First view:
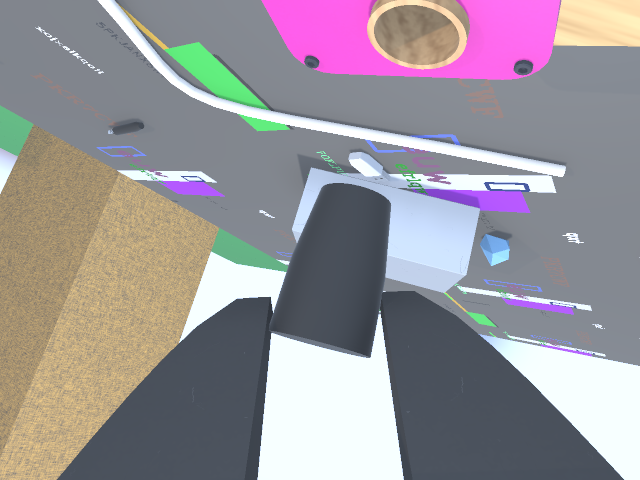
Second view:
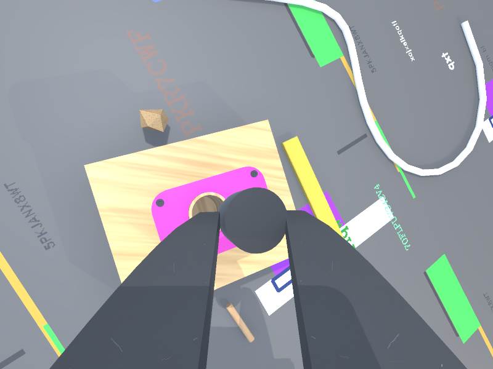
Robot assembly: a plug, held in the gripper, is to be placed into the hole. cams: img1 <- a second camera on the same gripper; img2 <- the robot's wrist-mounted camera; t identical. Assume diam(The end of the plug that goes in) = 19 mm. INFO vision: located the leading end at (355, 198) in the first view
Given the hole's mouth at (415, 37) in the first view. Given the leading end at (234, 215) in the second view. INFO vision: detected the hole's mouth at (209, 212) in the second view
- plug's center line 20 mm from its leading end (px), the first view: (331, 292)
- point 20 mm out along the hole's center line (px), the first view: (394, 114)
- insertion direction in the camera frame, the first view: [0.27, -0.93, 0.24]
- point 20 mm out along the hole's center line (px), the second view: (217, 214)
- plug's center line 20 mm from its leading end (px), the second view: (248, 218)
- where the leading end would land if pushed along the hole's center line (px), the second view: (215, 212)
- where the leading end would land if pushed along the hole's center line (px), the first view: (401, 34)
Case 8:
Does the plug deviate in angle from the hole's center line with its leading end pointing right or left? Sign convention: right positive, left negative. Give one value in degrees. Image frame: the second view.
1.4
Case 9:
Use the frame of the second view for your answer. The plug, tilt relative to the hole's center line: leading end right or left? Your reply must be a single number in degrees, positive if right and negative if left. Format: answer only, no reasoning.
1.4
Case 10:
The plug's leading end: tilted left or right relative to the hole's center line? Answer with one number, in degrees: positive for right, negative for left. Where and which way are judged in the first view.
-1.4
